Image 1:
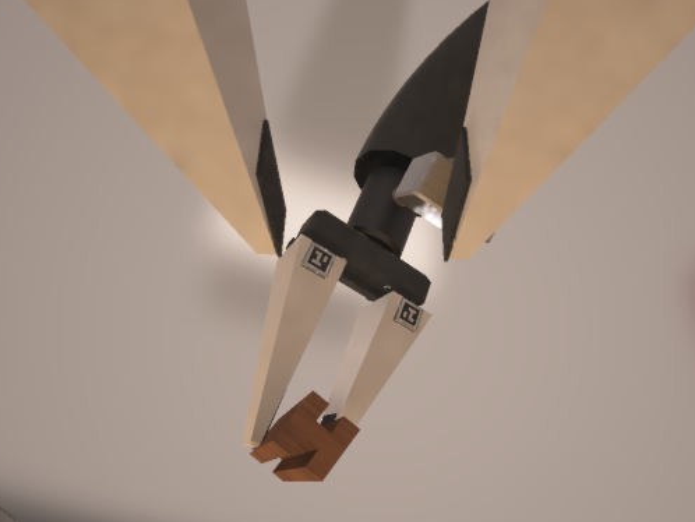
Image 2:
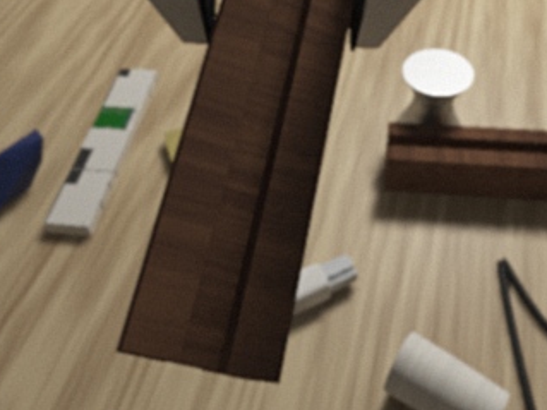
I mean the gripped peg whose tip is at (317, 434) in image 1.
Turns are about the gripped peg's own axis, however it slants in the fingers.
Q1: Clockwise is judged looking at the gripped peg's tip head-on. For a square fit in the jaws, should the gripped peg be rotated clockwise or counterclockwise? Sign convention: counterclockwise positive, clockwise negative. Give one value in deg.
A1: 16
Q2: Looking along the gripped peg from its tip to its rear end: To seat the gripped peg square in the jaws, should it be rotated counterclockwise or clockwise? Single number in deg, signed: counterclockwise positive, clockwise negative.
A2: 16
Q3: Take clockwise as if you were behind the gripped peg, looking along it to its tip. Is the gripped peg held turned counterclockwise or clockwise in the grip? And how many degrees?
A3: 16° counterclockwise
